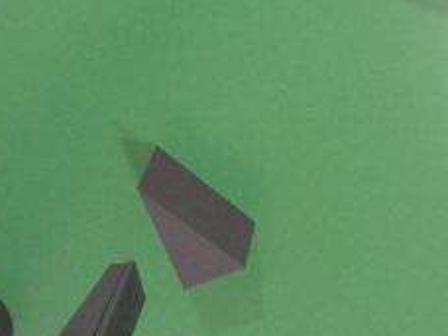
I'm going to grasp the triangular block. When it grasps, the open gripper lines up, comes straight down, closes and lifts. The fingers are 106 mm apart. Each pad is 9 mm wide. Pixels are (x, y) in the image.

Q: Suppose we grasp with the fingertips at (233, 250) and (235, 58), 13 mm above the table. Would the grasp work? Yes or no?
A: No
